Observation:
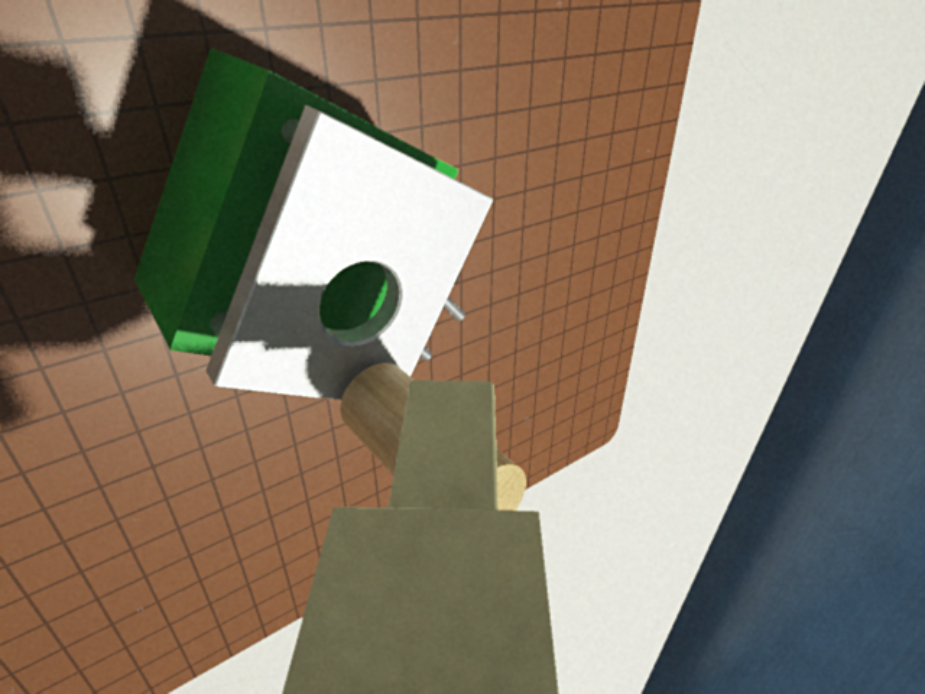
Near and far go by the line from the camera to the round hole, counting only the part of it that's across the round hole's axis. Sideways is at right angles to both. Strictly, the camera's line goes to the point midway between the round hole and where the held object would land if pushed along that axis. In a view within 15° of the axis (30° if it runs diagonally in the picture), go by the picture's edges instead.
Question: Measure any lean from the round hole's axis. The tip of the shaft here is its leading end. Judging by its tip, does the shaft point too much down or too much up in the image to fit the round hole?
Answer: down
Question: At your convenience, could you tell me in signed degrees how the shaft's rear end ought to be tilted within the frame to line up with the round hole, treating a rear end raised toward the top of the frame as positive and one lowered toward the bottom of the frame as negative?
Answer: -2.7°
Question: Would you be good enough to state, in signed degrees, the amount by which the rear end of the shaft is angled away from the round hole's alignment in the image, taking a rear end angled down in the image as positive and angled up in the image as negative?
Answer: -2.7°
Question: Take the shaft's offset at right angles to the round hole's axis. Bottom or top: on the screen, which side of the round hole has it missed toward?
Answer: bottom
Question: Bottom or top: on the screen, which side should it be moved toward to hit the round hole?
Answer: top
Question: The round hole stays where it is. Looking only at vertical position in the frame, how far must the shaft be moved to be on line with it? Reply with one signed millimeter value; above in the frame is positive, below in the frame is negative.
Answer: +12.5 mm
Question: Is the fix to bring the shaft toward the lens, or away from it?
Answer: Toward the lens, 20.9 mm.
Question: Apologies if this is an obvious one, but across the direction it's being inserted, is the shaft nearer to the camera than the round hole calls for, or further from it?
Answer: further
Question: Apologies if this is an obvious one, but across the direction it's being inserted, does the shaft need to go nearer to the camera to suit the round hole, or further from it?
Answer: nearer
